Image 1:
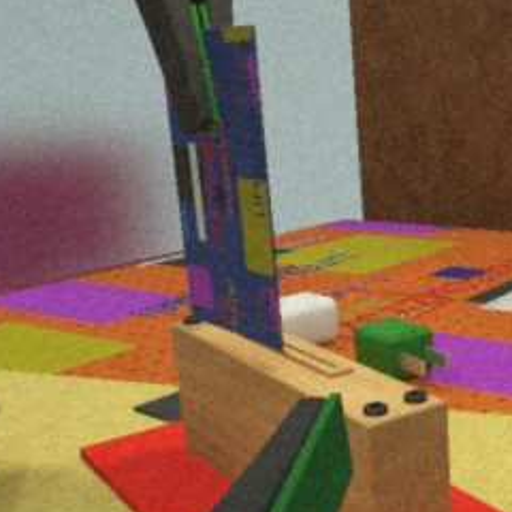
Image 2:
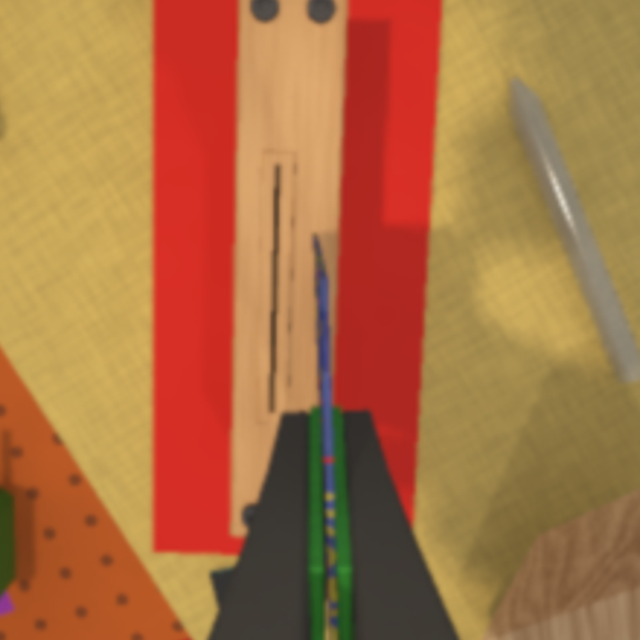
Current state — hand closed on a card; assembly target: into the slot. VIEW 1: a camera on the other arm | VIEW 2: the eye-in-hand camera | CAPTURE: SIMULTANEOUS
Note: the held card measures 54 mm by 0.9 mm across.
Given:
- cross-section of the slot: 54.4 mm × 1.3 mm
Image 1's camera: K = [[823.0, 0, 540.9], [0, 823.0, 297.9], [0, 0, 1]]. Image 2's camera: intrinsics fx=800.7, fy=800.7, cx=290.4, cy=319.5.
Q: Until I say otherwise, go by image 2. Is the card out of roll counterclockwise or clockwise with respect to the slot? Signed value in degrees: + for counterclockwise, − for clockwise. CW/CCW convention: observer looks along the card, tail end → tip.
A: +4
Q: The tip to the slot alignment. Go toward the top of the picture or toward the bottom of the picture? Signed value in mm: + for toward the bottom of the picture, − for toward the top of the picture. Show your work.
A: Tip at [318, 358], slot at [274, 292]
Gap along the axis ≈ 3.2 mm
Pushed straight in, it lands at [318, 355]
Its miss has a component of 62.9 px toward the bottom of the picture
Scale that way ≈ 4.52 px/mm
Offset = 62.9 / 4.52 = 13.9 mm
Answer: -13.9
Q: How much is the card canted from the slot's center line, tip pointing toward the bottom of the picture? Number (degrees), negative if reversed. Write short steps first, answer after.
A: Tip at [318, 358]
50 mm back along its center line: [323, 426]
If it were straight, that would be at [323, 426]
The difference has a component of 0.0 px toward the top of the picture
At about 6.27 px/mm, that's 0.0 / 6.27 = 0.0 mm
Its tail end leans asin(0.0 / 50) = 0° that way
Answer: 0
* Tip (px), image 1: [235, 333]
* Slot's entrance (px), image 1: [288, 346]
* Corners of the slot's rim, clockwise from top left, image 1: [247, 328], [251, 328], [336, 366], [332, 367]
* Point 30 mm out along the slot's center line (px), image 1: [280, 246]
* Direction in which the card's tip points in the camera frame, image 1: [0.01, 0.97, 0.25]
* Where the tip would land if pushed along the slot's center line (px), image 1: [236, 343]
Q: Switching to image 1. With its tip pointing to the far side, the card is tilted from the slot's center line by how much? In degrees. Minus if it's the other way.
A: 0
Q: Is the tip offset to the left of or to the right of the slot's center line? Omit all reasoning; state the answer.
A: Left
